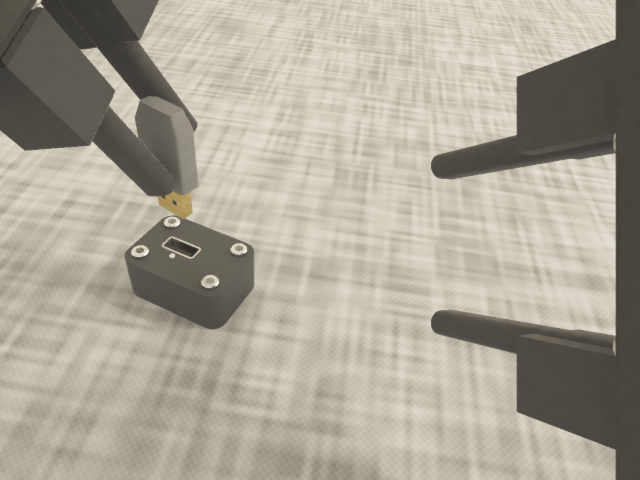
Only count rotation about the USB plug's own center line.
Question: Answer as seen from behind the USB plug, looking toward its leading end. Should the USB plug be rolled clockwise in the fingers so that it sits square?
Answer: No

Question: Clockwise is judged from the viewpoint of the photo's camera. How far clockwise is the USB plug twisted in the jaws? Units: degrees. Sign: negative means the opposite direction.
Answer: 26

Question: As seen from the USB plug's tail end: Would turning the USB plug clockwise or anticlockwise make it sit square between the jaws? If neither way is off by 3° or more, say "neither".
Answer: Anticlockwise

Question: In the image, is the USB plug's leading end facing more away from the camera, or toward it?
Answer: Away
